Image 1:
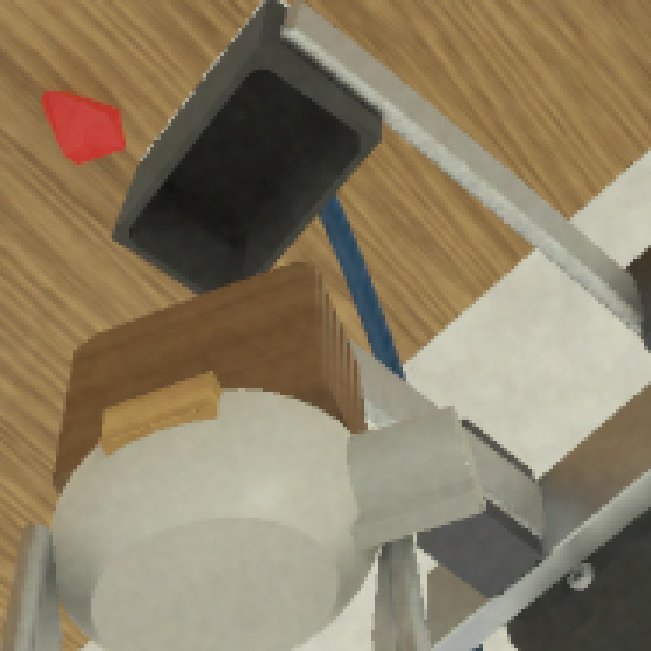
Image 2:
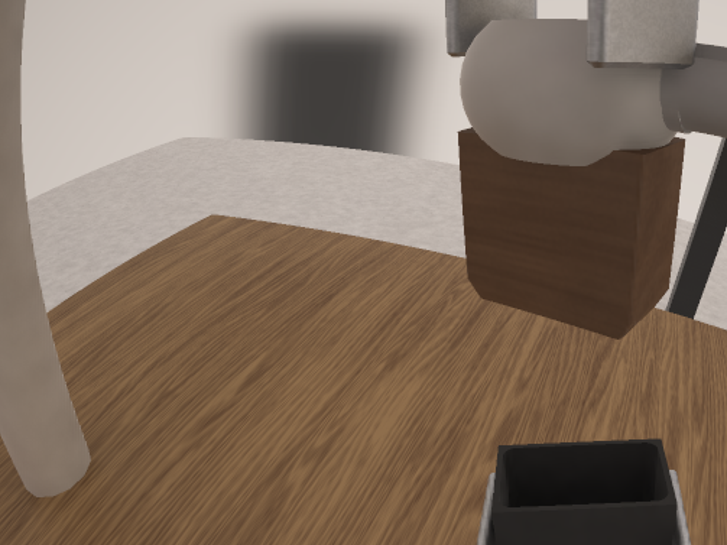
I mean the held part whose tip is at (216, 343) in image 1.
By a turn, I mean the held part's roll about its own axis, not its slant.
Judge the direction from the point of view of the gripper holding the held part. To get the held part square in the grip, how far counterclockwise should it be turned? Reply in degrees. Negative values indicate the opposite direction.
-22.5
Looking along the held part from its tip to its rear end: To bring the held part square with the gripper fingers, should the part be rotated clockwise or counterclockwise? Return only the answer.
Counterclockwise
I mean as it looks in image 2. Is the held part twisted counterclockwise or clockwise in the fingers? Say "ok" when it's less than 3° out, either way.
Counterclockwise
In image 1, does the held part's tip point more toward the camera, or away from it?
Away
